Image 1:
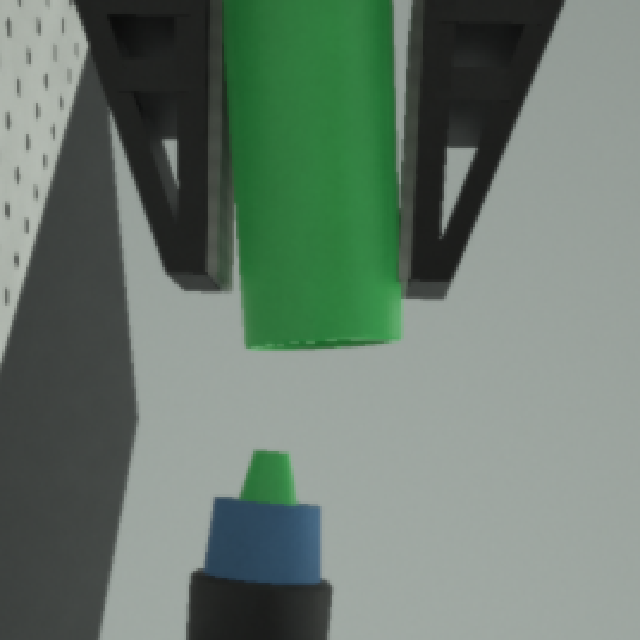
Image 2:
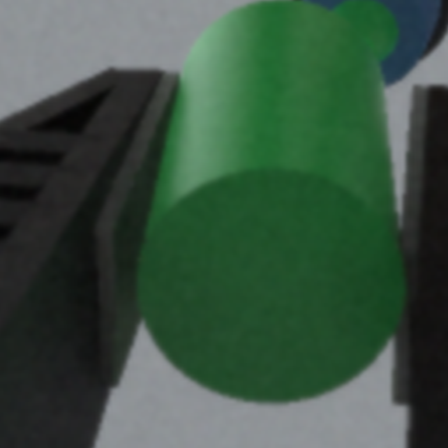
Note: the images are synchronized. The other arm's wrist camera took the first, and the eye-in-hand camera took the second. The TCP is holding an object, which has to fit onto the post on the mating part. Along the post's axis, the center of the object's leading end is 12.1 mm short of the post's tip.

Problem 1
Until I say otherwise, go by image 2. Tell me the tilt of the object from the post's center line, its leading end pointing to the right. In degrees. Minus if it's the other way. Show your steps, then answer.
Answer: Leading end at (282, 94)
30 mm back along its center line: (273, 252)
If it were straight, that would be at (213, 270)
The difference has a component of 50.4 px to the right
At about 14.23 px/mm, that's 50.4 / 14.23 = 3.5 mm
Its rear end leans asin(3.5 / 30) = 7° that way, so its leading end points to the left
=> -7

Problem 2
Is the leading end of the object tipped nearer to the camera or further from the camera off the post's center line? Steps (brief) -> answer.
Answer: Leading end at (282, 94)
30 mm back along its center line: (273, 252)
If it were straight, that would be at (213, 270)
The difference has a component of 34.4 px nearer to the camera
At about 12.06 px/mm, that's 34.4 / 12.06 = 2.9 mm
Its rear end leans asin(2.9 / 30) = 6° that way, so its leading end points further from the camera
=> Further

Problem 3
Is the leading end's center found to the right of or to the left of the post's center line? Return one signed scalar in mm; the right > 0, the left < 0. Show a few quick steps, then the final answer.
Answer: Leading end at (282, 94), post at (355, 54)
Gap along the axis ≈ 12.1 mm
Pushed straight on, it lands at (303, 41)
Its miss has a component of 53.3 px to the left
Scale that way ≈ 10.57 px/mm
Offset = 53.3 / 10.57 = 5.0 mm
=> -5.0
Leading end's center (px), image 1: (323, 345)
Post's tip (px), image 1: (271, 451)
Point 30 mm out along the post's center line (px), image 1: (293, 172)
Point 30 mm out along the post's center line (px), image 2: (308, 206)
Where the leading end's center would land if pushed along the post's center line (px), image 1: (313, 455)

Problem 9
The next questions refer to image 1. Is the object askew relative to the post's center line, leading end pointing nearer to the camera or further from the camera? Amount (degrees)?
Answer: Further, 3°

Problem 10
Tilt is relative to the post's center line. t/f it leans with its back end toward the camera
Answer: true
